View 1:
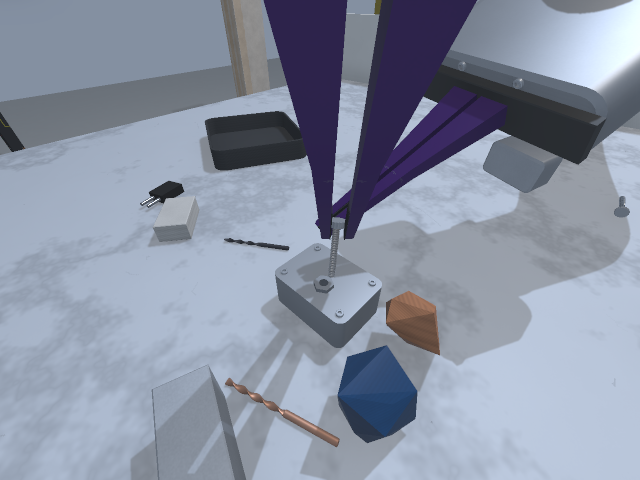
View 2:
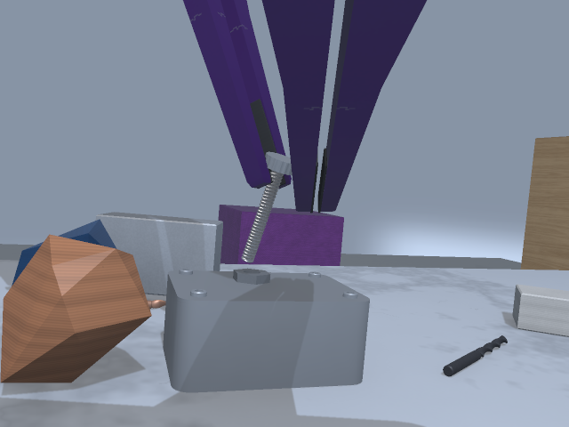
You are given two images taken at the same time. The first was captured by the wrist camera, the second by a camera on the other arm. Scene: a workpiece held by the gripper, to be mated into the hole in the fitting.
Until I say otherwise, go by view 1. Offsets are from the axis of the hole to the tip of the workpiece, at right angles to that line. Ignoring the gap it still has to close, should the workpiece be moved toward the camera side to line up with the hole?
Yes
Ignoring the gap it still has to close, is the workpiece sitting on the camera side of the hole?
No
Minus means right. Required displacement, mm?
4.2 mm
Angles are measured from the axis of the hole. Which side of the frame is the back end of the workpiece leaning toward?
Right
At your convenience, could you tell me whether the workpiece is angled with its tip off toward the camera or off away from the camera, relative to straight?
Toward
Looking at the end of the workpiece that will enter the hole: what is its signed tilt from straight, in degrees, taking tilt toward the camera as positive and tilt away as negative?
19°
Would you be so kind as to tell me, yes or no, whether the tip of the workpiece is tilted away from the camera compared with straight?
No
